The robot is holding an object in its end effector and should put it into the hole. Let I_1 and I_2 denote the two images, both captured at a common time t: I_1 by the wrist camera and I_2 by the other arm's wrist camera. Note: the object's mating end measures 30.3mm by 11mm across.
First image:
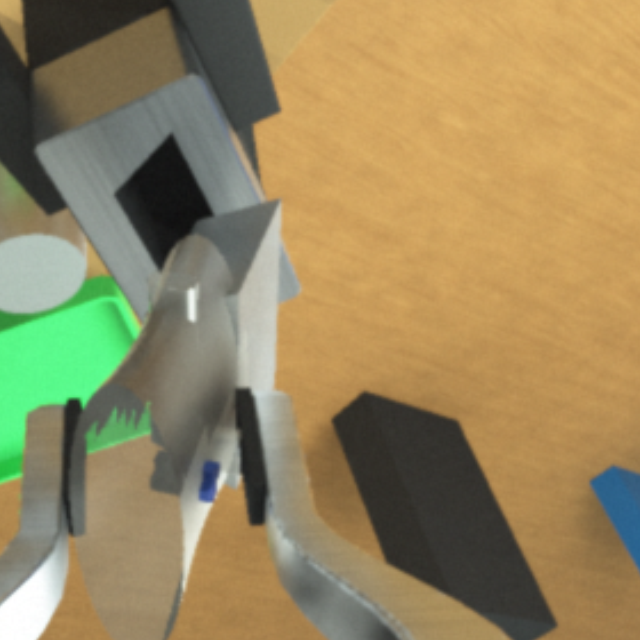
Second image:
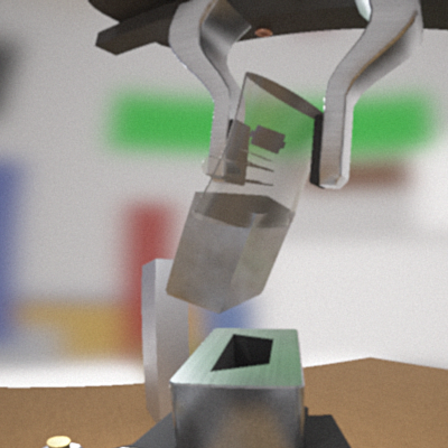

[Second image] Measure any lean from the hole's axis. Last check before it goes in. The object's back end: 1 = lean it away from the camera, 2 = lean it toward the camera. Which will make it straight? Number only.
1

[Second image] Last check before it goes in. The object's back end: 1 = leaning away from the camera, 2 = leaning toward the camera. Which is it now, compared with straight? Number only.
2

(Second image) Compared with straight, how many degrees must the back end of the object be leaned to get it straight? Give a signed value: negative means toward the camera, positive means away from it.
+18°

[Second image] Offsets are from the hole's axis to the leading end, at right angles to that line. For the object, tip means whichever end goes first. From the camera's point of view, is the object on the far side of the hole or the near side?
The far side

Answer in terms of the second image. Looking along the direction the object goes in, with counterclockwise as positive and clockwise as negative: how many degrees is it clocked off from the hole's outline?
-21°

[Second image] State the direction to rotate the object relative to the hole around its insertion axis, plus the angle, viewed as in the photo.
counterclockwise, 21°

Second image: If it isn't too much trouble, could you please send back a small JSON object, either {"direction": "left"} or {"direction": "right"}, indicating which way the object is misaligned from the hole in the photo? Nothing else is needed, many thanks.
{"direction": "left"}

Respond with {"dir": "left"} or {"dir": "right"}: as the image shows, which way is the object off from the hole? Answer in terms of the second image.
{"dir": "left"}

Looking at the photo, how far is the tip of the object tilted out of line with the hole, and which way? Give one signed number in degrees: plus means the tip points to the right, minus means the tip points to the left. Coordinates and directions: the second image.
-20°
